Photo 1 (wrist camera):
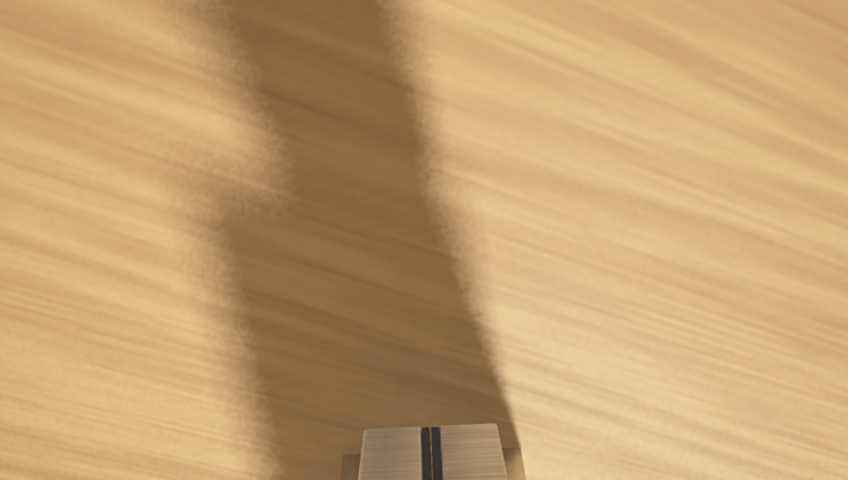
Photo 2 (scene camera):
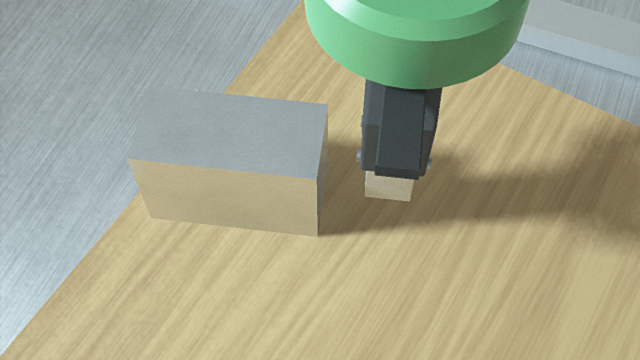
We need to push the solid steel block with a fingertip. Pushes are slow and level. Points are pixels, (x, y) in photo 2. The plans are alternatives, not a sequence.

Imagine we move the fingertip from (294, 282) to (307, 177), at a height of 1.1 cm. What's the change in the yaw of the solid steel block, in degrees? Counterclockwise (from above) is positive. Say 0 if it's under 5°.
48

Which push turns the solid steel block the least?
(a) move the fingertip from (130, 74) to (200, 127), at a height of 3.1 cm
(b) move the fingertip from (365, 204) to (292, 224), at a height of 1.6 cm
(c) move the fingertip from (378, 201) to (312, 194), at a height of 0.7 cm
(c)

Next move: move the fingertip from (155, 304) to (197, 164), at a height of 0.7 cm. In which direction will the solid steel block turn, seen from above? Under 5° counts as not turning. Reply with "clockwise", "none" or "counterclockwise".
clockwise
